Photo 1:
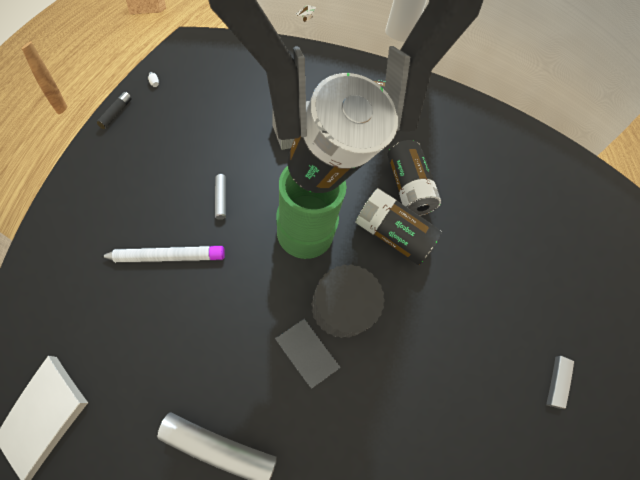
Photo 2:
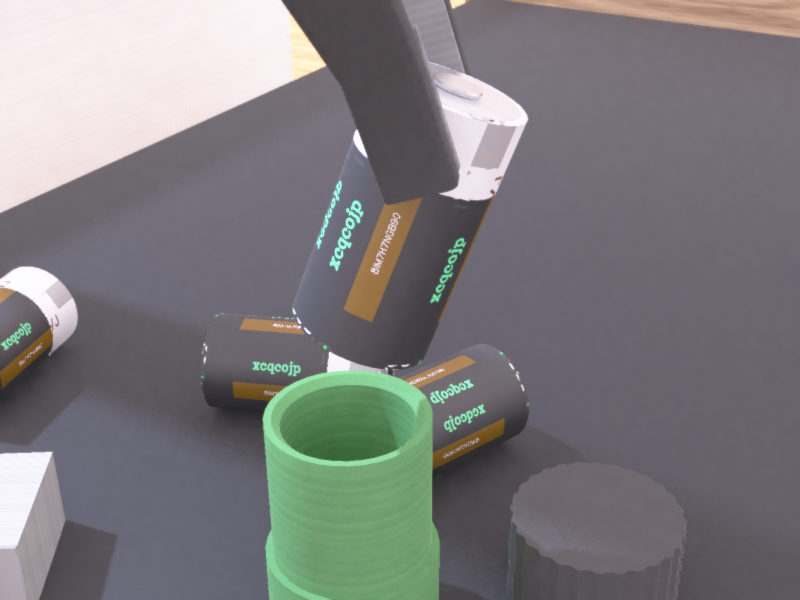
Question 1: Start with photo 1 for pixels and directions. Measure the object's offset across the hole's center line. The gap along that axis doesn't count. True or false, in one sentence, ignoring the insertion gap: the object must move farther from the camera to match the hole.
True, it must move farther from the camera.
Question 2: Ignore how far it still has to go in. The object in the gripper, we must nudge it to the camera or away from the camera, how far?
Away from the camera, 3.3 mm.
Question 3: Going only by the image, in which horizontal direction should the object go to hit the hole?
Leftward
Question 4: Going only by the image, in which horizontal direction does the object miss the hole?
Rightward
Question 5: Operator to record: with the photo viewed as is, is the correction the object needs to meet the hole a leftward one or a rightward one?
Leftward
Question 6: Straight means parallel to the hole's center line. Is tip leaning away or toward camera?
away
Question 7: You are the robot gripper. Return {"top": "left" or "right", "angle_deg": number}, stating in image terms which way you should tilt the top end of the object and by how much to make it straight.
{"top": "left", "angle_deg": 10}
